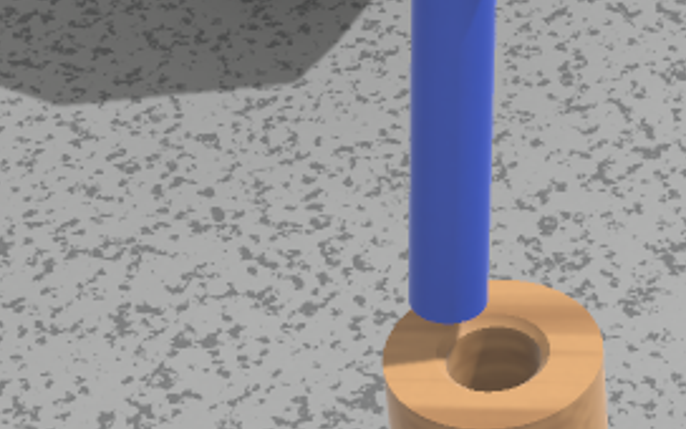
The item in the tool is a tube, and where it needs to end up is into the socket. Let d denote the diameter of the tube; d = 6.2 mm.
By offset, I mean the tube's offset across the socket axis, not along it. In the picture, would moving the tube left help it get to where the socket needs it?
No

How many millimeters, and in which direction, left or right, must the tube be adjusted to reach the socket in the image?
3.1 mm, right

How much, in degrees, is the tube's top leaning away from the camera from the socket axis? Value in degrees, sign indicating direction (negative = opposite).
1

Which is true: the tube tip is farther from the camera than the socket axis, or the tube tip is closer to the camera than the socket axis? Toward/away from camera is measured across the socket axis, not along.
farther

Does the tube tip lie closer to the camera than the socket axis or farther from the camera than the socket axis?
farther

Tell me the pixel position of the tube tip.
(448, 297)

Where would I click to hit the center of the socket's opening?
(492, 352)

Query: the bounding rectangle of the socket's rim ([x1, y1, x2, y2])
[444, 320, 540, 385]

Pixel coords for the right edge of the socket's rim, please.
(540, 347)

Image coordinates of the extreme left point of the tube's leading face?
(408, 299)

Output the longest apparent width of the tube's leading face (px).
80 px

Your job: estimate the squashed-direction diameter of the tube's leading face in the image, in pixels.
51 px

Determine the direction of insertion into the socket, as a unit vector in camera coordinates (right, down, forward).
[0.04, 0.84, 0.55]

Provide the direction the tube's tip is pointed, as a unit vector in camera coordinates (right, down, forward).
[-0.05, 0.85, 0.53]

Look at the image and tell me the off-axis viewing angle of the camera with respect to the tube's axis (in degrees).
50 degrees

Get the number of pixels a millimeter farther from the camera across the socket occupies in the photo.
8.8

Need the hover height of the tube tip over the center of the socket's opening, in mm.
3.4 mm

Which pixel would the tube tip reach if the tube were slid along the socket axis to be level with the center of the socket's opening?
(451, 331)

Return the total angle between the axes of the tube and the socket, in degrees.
5 degrees
